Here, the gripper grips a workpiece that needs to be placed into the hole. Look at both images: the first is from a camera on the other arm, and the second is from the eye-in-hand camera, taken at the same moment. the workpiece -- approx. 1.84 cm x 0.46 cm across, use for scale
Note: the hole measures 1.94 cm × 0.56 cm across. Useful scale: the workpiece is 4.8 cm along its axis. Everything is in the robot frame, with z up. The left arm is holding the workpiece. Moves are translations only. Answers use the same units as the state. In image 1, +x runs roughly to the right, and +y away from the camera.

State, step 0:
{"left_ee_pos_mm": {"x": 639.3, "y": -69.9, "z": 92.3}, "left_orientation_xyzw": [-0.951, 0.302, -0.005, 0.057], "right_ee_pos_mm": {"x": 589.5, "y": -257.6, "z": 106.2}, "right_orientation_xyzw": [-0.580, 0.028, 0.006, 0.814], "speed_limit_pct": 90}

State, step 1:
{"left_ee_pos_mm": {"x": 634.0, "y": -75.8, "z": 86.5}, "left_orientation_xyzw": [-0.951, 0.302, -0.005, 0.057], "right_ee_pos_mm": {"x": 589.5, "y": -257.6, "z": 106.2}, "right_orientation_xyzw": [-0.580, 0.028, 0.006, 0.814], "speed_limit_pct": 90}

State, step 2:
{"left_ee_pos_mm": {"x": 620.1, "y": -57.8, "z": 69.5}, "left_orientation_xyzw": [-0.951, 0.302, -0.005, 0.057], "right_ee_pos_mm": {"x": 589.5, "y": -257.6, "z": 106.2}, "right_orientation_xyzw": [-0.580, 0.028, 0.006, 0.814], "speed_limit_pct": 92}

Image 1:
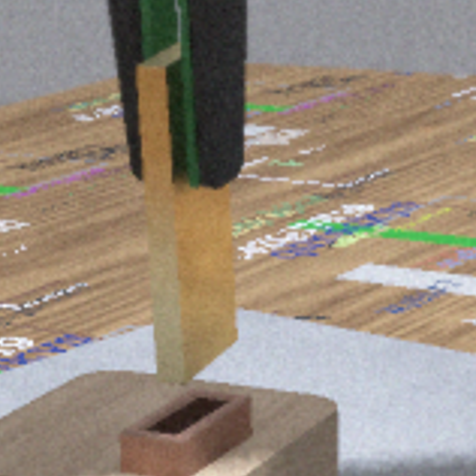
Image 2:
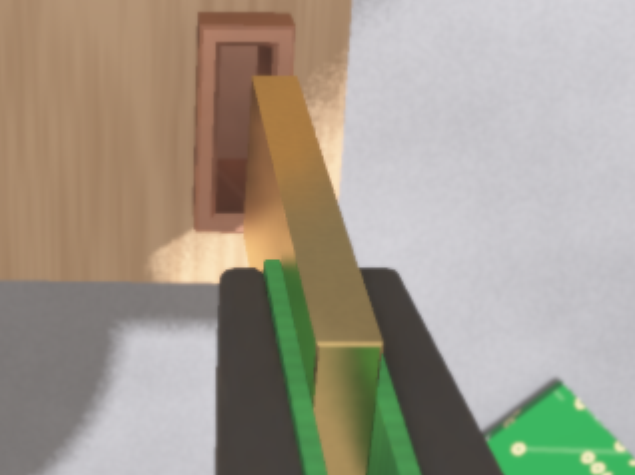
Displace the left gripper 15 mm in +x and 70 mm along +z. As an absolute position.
{"x": 635.1, "y": -57.8, "z": 139.5}
